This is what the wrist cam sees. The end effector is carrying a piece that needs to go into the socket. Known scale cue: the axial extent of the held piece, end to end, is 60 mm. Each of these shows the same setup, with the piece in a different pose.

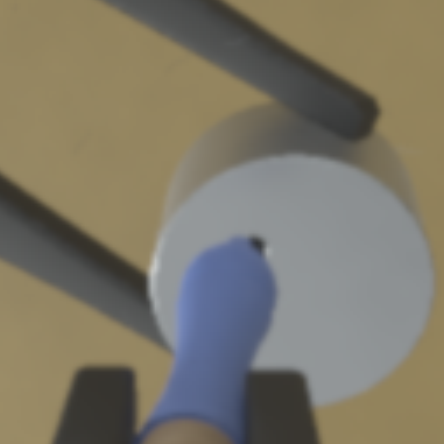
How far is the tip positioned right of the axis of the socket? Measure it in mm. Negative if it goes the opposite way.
-2
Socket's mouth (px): (253, 250)
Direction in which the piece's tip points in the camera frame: [0.07, -0.26, 0.96]

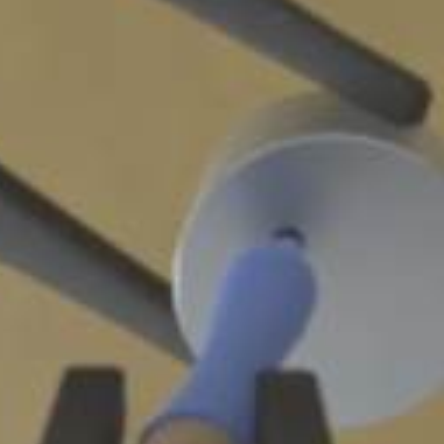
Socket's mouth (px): (288, 243)
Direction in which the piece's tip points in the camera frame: [0.19, -0.25, 0.95]

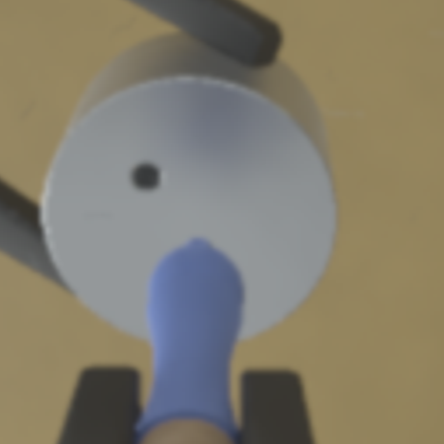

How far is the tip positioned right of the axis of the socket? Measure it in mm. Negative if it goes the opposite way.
8
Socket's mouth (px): (146, 177)
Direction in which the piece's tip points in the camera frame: [-0.04, -0.25, 0.97]

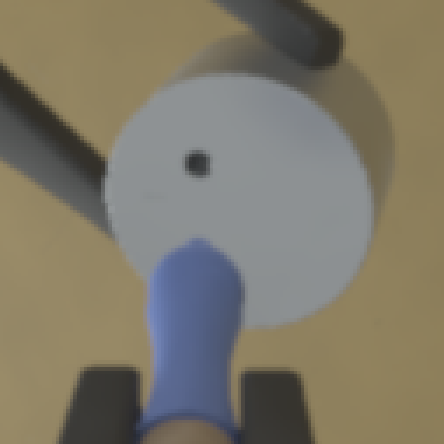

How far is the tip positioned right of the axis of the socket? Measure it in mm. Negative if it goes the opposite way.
8
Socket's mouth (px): (198, 165)
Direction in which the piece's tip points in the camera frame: [-0.04, -0.25, 0.97]

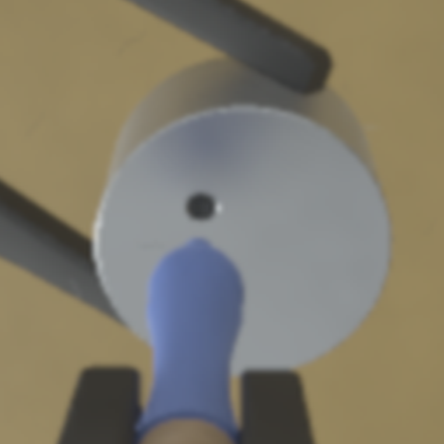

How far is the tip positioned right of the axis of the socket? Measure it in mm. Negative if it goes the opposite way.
0
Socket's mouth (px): (201, 207)
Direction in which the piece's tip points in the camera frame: [-0.04, -0.25, 0.97]

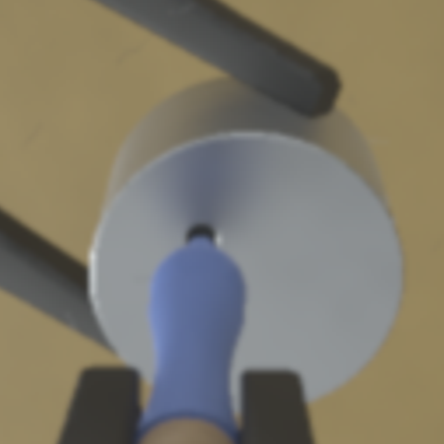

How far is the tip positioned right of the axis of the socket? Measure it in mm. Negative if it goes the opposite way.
0
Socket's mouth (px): (202, 238)
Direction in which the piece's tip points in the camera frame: [-0.03, -0.25, 0.97]

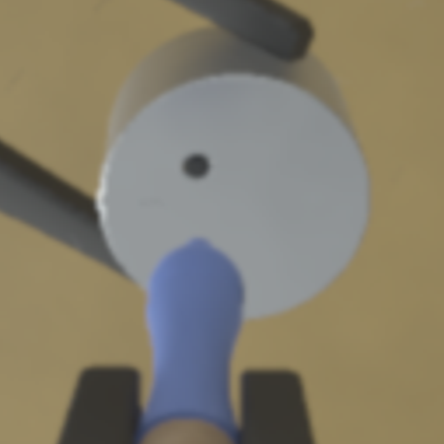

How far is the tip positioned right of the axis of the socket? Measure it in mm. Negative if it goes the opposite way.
0
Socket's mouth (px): (197, 167)
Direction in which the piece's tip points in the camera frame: [-0.04, -0.25, 0.97]

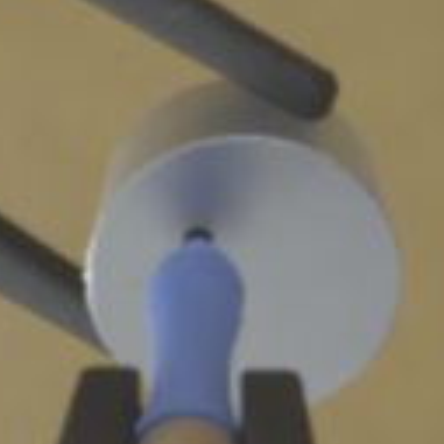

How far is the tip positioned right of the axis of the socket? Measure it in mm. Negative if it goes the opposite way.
0
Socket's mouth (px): (198, 242)
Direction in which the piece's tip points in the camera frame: [-0.04, -0.25, 0.97]
